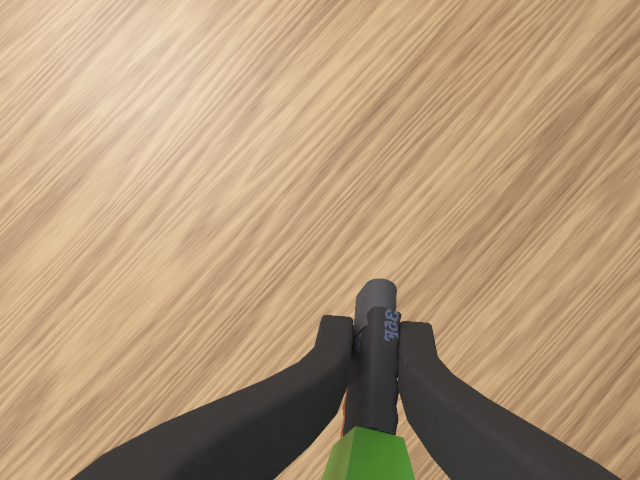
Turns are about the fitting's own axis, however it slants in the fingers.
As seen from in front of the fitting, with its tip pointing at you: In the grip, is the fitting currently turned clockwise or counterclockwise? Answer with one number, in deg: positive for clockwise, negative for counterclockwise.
-21

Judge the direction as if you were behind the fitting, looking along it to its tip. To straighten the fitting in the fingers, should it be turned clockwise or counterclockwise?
counterclockwise

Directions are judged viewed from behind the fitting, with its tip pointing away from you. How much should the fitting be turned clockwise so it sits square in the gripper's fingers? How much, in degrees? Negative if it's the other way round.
-21

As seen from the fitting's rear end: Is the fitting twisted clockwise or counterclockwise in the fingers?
clockwise
